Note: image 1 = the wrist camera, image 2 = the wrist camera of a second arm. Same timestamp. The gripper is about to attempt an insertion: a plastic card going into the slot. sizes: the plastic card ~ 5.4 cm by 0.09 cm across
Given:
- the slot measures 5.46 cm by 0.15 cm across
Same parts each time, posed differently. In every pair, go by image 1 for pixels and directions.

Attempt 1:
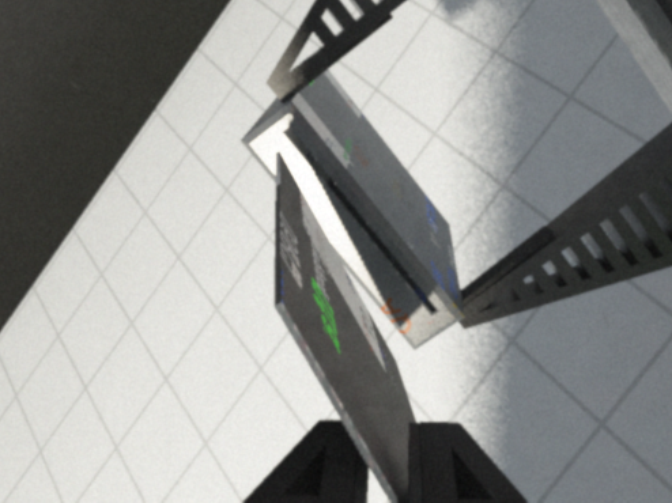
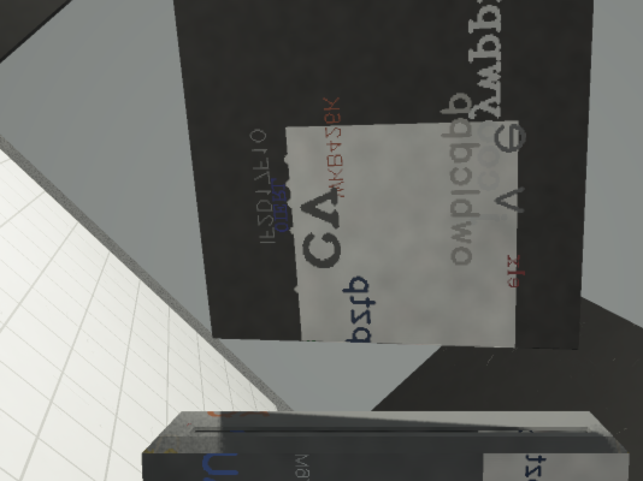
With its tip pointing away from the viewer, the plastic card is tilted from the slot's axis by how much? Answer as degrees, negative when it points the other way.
5
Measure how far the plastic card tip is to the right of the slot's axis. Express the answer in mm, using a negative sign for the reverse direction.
-4.0
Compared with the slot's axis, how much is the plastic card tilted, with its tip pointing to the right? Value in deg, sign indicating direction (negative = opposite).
-8
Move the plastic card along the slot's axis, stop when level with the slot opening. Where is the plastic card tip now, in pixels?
(342, 242)

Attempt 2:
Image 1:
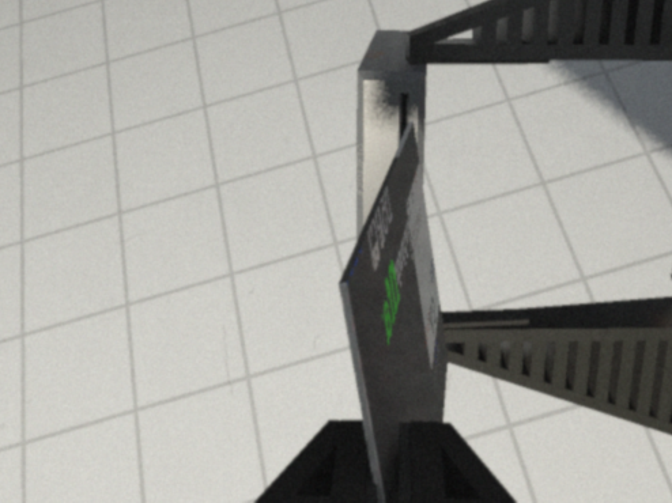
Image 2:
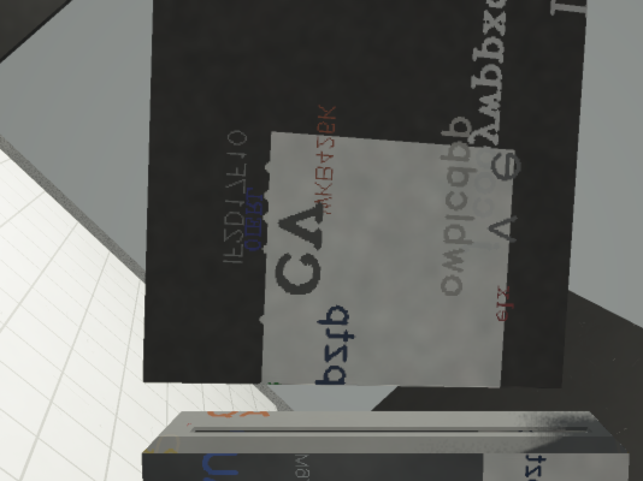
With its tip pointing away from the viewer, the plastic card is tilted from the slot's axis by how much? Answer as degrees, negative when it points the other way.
3
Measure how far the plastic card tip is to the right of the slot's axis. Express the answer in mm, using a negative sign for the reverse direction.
6.4
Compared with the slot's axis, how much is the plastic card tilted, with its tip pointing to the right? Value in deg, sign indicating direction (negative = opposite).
4
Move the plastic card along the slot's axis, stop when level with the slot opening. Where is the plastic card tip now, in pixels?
(429, 230)

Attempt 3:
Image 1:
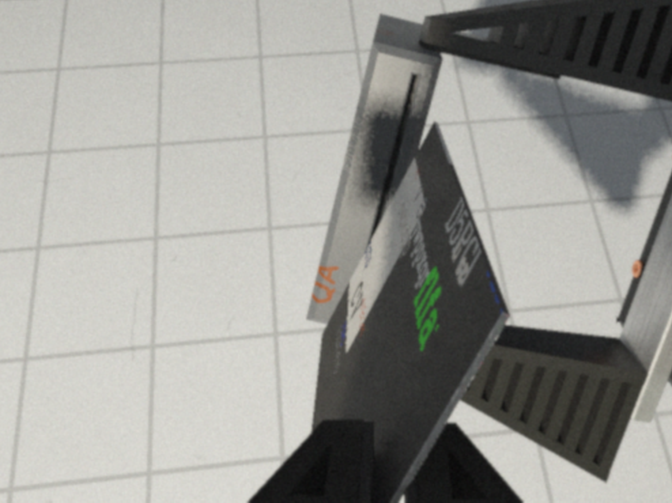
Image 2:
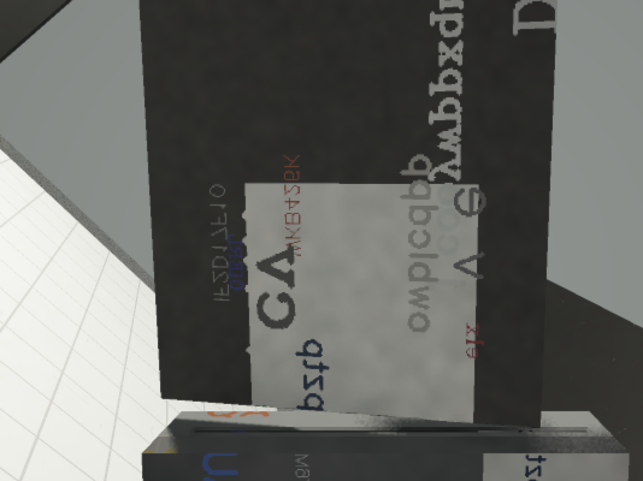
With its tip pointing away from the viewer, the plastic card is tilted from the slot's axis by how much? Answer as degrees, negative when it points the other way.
0
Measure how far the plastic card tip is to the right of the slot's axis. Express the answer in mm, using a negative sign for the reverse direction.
-1.0
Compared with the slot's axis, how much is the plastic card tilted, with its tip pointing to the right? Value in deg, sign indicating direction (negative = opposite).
-2
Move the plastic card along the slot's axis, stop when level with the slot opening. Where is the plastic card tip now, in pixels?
(377, 228)

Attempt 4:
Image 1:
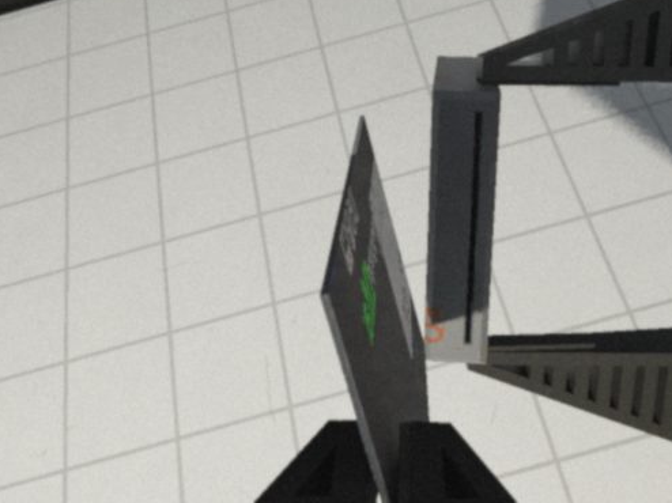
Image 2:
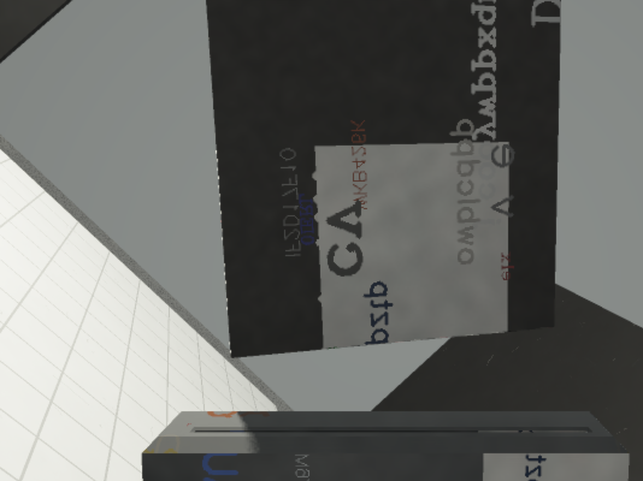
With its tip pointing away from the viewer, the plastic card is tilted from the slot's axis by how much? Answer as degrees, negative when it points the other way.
-1
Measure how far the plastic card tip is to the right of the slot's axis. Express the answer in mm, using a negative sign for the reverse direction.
-17.2
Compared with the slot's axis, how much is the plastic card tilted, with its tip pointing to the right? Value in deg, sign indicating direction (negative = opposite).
-4
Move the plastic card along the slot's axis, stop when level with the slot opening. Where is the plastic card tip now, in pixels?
(396, 222)

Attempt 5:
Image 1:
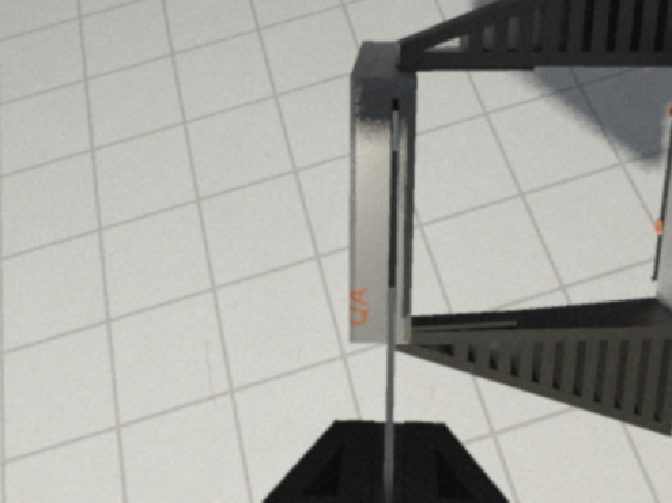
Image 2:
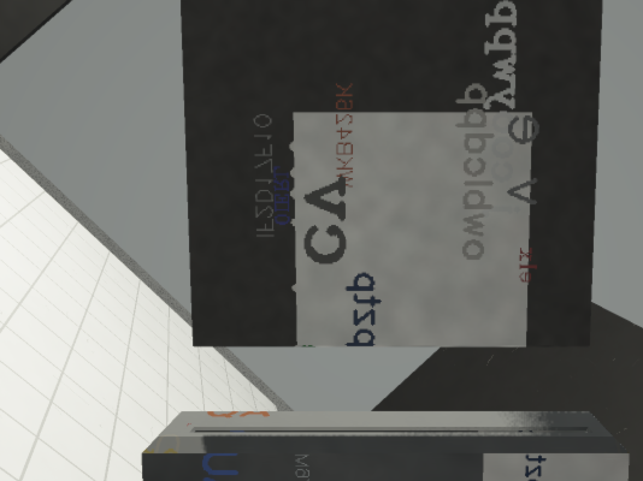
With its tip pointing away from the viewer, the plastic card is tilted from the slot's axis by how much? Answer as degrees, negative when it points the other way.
0
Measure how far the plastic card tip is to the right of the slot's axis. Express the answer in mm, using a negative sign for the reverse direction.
0.0
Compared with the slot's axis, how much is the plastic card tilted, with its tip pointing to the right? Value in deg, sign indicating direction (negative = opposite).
0
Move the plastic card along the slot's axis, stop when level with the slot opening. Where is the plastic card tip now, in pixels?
(393, 216)
